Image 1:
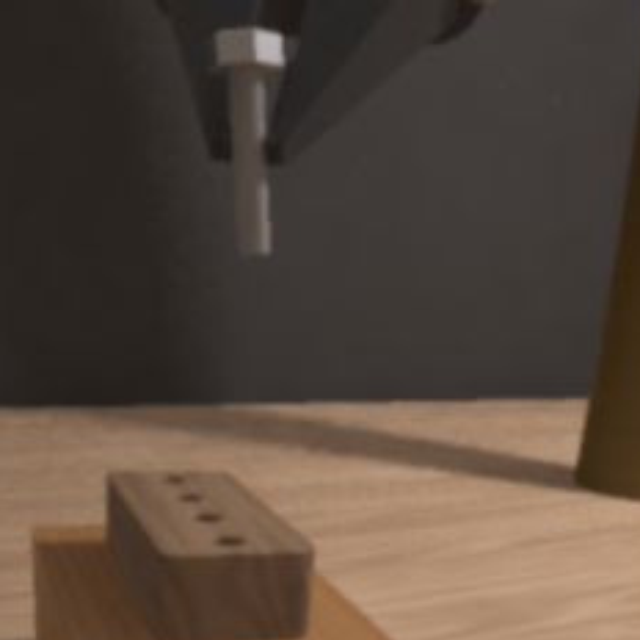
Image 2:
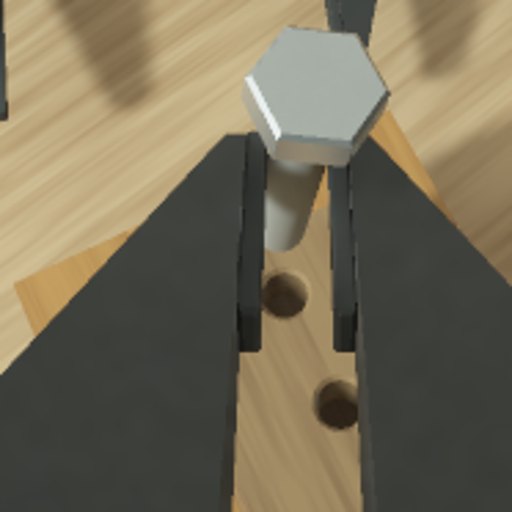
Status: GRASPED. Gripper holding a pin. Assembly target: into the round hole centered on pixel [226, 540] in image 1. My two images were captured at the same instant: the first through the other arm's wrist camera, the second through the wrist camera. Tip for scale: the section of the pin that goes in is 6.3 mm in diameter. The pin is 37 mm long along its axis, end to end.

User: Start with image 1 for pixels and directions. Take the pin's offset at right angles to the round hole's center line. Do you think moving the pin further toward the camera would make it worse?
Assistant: No

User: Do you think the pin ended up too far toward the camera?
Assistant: No

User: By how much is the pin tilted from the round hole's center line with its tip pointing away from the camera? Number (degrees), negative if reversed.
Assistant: -1

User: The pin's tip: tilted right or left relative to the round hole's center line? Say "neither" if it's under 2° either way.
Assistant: right

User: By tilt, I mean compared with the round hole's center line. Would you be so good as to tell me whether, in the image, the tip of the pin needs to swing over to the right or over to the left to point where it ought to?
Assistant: It needs to swing 7° over to the left.
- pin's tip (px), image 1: (253, 253)
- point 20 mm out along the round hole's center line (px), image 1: (231, 445)
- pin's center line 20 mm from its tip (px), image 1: (248, 139)
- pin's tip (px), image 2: (278, 225)
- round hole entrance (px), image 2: (284, 293)
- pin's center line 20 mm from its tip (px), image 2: (298, 154)
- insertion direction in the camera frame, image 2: [0.00, 0.56, 0.83]
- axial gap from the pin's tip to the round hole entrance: 56.1 mm
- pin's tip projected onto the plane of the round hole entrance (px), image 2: (282, 370)
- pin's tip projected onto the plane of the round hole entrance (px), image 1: (237, 526)
